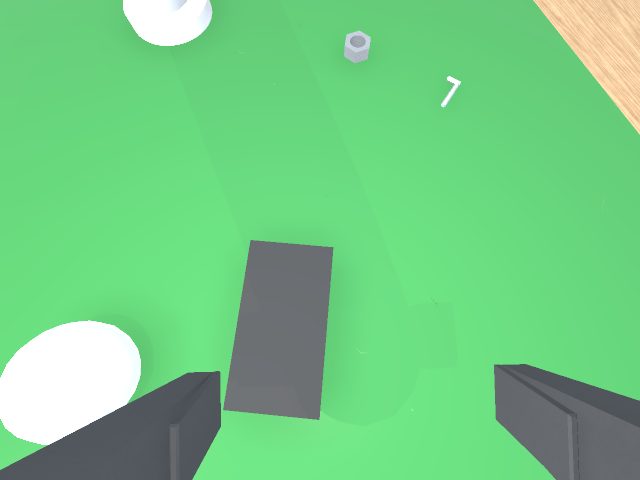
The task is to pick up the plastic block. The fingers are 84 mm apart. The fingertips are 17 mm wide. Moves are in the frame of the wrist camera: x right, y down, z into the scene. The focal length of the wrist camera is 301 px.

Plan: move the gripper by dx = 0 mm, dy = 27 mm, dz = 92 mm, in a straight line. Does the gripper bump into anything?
No.

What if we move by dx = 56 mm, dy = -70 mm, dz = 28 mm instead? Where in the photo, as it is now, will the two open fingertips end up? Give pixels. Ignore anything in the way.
(385, 186) and (593, 182)
